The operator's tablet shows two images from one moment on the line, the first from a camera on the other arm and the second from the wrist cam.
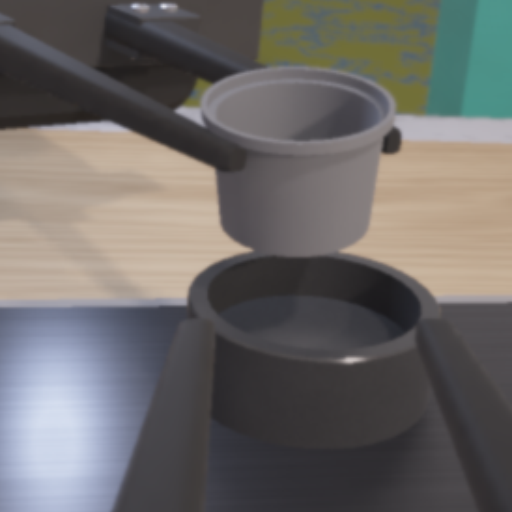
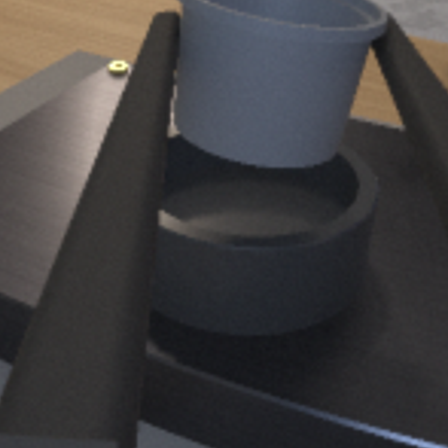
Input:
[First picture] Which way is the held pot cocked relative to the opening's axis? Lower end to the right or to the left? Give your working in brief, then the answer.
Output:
Lower end at [294, 219]
20 mm back along its center line: [297, 117]
If it were straight, that would be at [303, 113]
The difference has a component of 5.5 px to the left
At about 5.75 px/mm, that's 5.5 / 5.75 = 1.0 mm
Its top leans asin(1.0 / 20) = 3° that way, so its lower end points to the right
=> Right
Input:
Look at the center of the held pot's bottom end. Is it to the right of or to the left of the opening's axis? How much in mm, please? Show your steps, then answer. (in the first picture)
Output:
Lower end at [294, 219], opening at [314, 298]
Gap along the axis ≈ 12.8 mm
Pushed straight in, it lands at [288, 282]
Its miss has a component of 26.7 px to the left
Scale that way ≈ 5.41 px/mm
Offset = 26.7 / 5.41 = 4.9 mm
=> Left, 4.9 mm
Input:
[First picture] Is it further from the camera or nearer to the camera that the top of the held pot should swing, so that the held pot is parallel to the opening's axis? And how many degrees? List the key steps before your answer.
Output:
If it were straight, the held pot would be seen about 68° from end-on
It's seen about 61° from end-on
Its top leans 68 - 61 = 7° nearer to the camera, so its lower end points further from the camera
=> Further, 7°
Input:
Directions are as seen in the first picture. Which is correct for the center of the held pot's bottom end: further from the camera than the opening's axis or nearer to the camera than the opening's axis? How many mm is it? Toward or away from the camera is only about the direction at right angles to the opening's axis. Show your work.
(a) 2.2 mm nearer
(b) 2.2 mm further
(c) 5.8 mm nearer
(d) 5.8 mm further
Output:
The first picture: lower end at [294, 219], opening at [314, 298]
The second picture: lower end at [256, 129], opening at [248, 174]
Let g be the gap along the axis, d the offset away from the first picture's camera, and s the offset to the right in the first picture
s ≈ -4.9 mm
In the first picture it looks 14.0 mm out along the axis: 0.9 g + 0.44 d + 0.01 s = 14.0
In the second picture it looks 7.4 mm out along the axis: 0.87 g - 0.41 d + 0.28 s = 7.4
Solving: g = 12.8 mm, d = 5.8 mm
=> d
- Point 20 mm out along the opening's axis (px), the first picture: [324, 196]
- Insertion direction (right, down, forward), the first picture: [-0.06, 0.89, 0.44]
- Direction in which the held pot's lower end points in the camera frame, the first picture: [0.00, 0.84, 0.54]
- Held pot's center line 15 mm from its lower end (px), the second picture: [273, 42]
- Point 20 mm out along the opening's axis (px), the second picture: [256, 70]
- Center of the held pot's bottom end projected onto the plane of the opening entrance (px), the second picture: [251, 196]
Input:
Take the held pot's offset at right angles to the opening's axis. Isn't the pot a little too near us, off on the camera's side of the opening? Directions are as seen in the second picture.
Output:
Yes
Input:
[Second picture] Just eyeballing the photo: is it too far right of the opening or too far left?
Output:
It's too far right.
